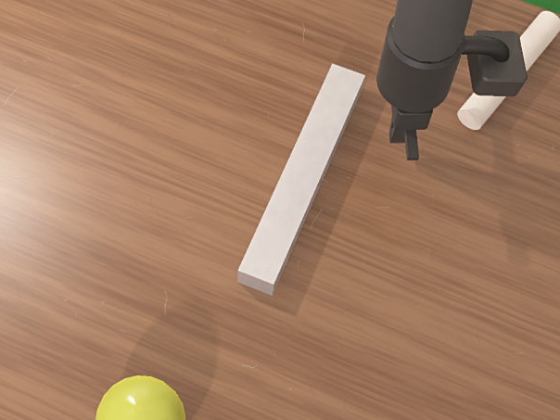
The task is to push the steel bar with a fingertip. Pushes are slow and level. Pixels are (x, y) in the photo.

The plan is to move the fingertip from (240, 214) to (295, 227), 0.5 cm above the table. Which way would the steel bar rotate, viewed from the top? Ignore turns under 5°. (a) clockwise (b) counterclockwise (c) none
b

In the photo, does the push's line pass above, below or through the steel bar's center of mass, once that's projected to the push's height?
Below it
